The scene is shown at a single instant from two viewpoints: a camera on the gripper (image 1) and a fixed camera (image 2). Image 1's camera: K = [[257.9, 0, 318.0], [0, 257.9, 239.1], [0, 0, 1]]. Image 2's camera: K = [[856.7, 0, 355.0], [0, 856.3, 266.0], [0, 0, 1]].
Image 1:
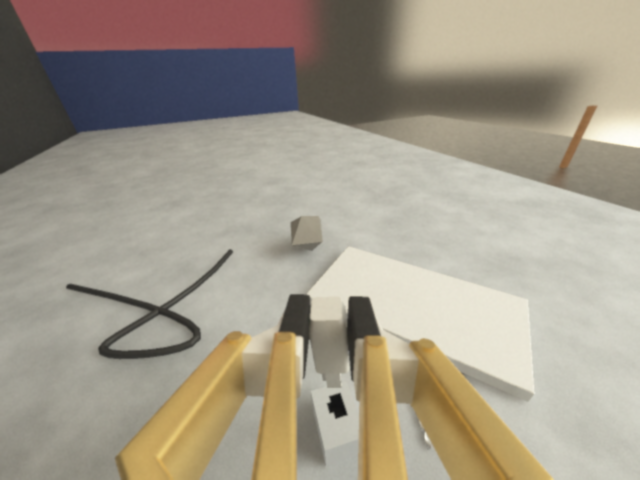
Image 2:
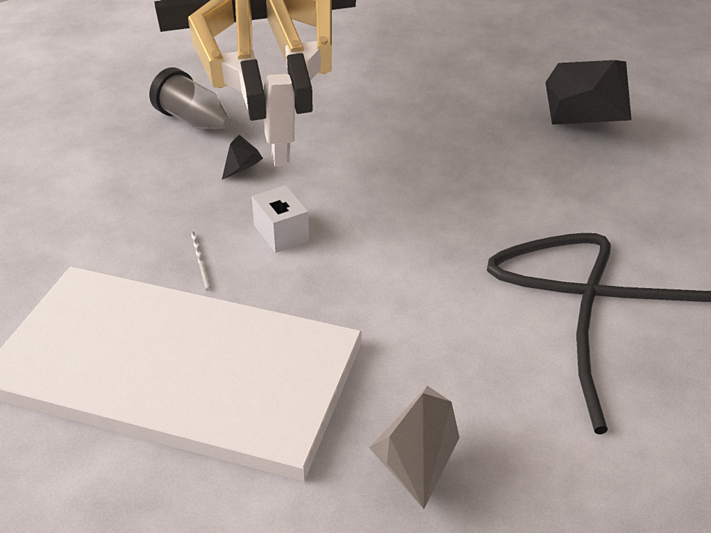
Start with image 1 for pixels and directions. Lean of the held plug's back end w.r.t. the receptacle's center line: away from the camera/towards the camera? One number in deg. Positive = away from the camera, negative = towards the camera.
-1
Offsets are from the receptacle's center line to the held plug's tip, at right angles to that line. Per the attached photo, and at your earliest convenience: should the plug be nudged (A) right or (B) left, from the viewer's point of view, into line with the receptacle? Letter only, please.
A
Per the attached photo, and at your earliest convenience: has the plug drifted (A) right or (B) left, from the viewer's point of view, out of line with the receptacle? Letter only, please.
B
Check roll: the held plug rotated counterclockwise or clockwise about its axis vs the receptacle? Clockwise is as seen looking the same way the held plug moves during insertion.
clockwise
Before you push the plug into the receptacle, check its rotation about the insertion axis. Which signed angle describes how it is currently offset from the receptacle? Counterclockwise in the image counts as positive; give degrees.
-17°
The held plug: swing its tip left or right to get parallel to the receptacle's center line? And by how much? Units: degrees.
3° left
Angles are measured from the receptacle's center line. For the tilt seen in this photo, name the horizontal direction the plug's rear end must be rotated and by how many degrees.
Right, 3°
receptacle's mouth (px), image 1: (338, 405)
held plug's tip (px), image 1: (334, 376)
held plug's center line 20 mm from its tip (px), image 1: (331, 352)
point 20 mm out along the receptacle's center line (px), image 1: (338, 386)
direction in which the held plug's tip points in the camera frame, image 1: [0.10, 0.82, 0.56]
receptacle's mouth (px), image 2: (279, 207)
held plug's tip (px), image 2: (279, 160)
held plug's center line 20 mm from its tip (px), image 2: (279, 128)
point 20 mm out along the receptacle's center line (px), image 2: (277, 178)
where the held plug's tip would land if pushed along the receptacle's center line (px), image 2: (282, 205)
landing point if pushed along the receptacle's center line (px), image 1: (334, 406)
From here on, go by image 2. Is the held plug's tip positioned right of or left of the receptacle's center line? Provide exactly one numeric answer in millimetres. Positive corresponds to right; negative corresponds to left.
+1.8
